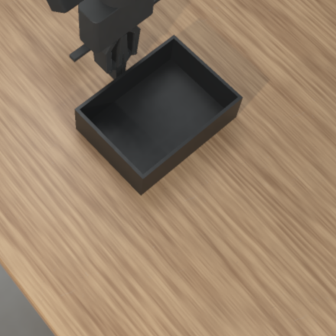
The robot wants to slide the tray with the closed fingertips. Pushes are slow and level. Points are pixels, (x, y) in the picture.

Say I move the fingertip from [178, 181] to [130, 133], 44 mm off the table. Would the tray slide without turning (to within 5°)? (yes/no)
no
